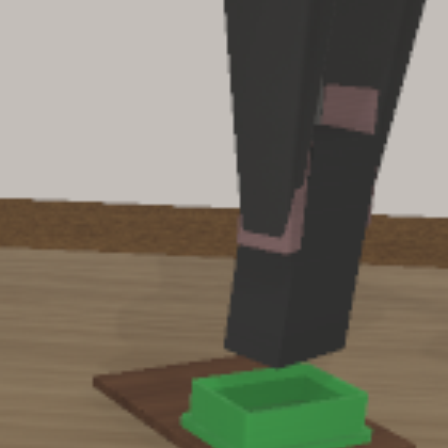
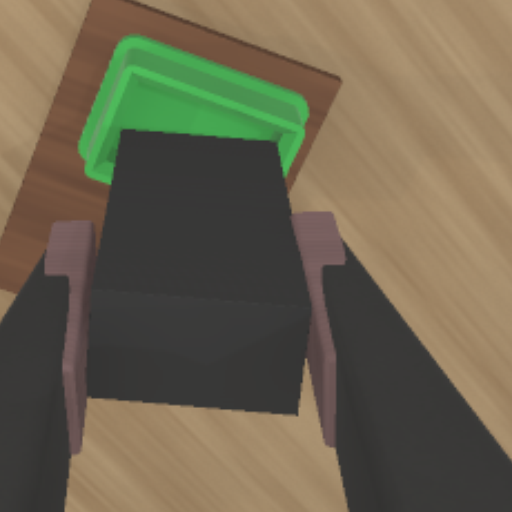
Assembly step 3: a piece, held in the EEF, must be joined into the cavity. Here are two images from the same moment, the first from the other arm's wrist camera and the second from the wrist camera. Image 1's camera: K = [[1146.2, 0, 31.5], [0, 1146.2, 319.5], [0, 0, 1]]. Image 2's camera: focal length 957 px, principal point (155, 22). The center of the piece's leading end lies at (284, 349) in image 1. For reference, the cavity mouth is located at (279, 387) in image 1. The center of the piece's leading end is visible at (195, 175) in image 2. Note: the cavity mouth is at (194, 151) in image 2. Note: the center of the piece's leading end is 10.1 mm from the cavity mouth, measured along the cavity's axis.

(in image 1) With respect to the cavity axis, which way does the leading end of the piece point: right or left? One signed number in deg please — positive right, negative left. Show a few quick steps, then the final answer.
Leading end at (284, 349)
50 mm back along its center line: (317, 146)
If it were straight, that would be at (306, 145)
The difference has a component of 11.4 px right
At about 4.44 px/mm, that's 11.4 / 4.44 = 2.6 mm
Its back end leans asin(2.6 / 50) = 3° that way, so its leading end points left
So: -3
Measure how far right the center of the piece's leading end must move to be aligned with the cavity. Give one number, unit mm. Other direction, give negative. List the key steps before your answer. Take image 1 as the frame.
Leading end at (284, 349), cavity at (279, 387)
Gap along the axis ≈ 10.1 mm
Pushed straight in, it lands at (280, 387)
Its miss has a component of 0.8 px right
Scale that way ≈ 4.14 px/mm
Offset = 0.8 / 4.14 = 0.2 mm
So: -0.2
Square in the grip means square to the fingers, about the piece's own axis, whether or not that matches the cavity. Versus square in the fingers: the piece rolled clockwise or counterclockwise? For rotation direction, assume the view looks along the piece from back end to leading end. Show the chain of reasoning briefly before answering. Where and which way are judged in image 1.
Across its leading end, its midline runs from (258, 339) to (311, 359)
Square in the fingers, that would run from (255, 340) to (314, 358)
So it's rolled about 7° clockwise
So: clockwise
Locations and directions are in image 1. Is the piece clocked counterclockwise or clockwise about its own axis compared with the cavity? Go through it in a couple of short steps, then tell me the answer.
Across its leading end, its midline runs from (258, 339) to (311, 359)
Matched to the cavity, that would run from (264, 338) to (305, 360)
So it's rolled about 17° counterclockwise
So: counterclockwise
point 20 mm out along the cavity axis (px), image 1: (287, 310)
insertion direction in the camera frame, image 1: [-0.03, 0.95, 0.31]
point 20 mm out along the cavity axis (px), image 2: (197, 203)
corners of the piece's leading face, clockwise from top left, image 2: (121, 128), (276, 141), (267, 221), (115, 209)
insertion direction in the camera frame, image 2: [0.01, -0.32, 0.95]
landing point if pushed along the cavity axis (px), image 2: (193, 150)
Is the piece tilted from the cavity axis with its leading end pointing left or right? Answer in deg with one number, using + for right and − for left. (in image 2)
+1
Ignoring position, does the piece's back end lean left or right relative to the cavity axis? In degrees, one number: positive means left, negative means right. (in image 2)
+1
